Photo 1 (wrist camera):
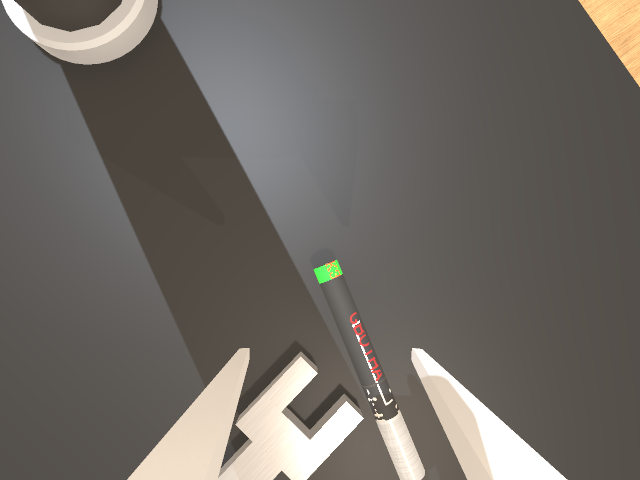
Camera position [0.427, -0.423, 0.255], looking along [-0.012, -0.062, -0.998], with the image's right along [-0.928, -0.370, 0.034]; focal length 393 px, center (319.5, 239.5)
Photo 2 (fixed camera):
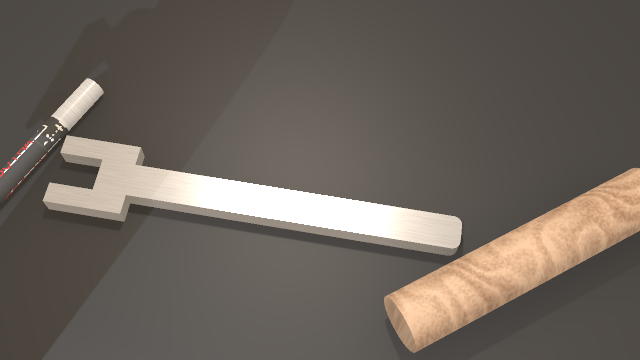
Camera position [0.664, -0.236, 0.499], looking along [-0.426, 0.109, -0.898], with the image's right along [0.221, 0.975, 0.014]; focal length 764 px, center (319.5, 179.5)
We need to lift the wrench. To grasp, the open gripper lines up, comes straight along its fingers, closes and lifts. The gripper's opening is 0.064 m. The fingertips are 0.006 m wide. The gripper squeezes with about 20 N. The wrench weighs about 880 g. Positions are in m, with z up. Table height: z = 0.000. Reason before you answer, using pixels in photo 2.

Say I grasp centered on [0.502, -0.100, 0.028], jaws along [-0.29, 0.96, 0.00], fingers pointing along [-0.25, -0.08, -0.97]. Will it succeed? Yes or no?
Open fingertips: [415, 259] and [495, 215]
Their height above the table: 0.028 m
Way in: clear.
Between the pads: nothing. They close 0.013 m short of it.
Answer: No
